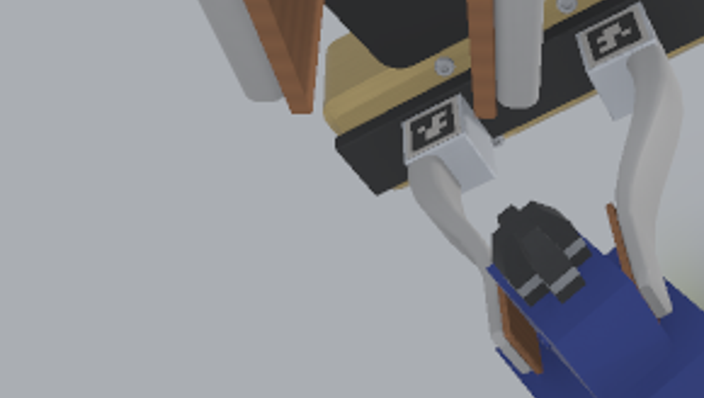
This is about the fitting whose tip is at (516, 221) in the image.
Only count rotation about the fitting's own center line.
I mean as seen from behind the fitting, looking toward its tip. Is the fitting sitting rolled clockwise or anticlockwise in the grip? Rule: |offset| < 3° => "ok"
Clockwise
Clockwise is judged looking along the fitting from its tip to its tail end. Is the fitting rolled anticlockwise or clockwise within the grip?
Anticlockwise
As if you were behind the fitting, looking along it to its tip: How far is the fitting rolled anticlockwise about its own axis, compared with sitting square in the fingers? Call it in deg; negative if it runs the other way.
-24
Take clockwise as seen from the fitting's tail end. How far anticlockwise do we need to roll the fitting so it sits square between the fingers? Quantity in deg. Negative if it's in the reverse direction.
24
